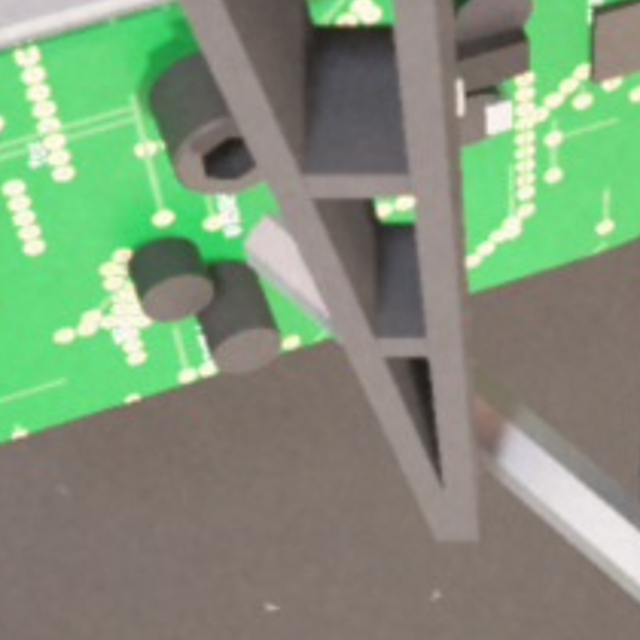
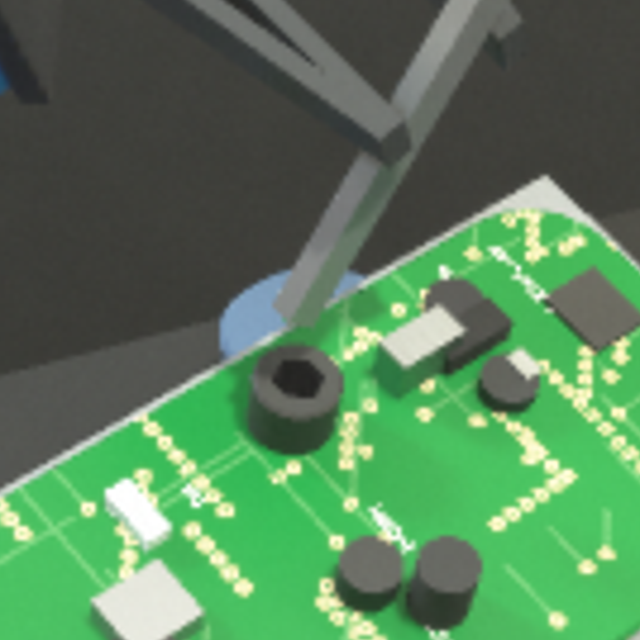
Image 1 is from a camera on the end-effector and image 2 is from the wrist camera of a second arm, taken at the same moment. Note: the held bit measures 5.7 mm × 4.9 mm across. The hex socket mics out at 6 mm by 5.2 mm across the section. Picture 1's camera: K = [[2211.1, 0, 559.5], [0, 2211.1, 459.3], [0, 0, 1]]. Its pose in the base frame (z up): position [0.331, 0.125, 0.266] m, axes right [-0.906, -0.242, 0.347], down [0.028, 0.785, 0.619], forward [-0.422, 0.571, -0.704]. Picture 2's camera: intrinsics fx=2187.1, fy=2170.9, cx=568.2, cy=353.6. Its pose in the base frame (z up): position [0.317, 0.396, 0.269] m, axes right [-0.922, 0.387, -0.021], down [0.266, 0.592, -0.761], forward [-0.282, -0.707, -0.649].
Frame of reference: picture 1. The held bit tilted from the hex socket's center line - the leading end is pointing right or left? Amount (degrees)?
left, 25°
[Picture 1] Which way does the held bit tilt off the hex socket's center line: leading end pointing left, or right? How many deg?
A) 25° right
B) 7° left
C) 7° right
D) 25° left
D
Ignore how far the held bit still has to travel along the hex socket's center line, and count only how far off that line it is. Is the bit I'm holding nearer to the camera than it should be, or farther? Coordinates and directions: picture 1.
It's nearer than it should be.
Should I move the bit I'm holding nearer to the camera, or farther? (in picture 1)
I should move it farther.
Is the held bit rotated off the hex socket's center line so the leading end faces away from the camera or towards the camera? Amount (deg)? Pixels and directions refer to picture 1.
towards, 3°
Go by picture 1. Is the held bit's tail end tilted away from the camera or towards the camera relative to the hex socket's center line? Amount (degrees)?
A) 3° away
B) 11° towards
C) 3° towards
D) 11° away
A
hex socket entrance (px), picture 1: (233, 158)
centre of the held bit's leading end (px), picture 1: (265, 232)
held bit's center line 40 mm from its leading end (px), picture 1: (629, 543)
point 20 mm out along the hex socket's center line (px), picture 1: (308, 348)
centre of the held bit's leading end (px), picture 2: (294, 313)
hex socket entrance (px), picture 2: (298, 378)
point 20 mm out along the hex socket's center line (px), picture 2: (318, 268)
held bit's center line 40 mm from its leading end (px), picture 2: (468, 17)
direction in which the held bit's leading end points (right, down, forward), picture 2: [-0.49, 0.72, 0.50]
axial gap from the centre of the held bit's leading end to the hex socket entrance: 9.7 mm
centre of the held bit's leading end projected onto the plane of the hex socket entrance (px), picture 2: (285, 365)
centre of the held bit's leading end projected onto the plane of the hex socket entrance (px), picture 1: (229, 142)
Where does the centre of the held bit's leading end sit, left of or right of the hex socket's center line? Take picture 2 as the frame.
left
